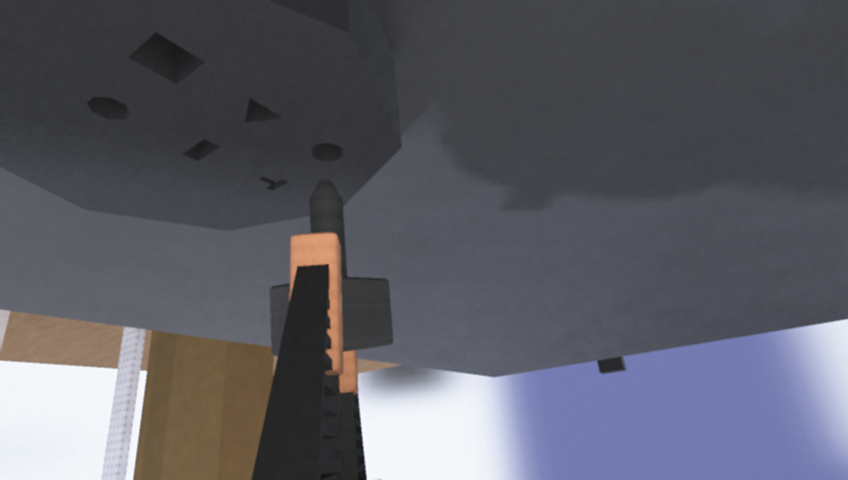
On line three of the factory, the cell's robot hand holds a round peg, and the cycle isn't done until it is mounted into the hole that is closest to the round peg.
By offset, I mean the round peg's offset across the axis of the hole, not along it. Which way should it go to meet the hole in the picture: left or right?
Right
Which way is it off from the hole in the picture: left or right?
Left
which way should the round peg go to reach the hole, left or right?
right
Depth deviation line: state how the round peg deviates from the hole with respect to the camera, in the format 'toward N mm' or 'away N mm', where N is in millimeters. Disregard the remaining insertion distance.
toward 0.7 mm
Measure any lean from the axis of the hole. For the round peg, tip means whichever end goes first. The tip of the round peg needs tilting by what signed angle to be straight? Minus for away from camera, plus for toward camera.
-13°
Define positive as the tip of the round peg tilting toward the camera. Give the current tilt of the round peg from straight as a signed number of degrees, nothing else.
13
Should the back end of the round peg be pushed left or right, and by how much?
Left, 2°
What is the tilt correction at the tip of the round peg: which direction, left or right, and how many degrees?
Right, 2°
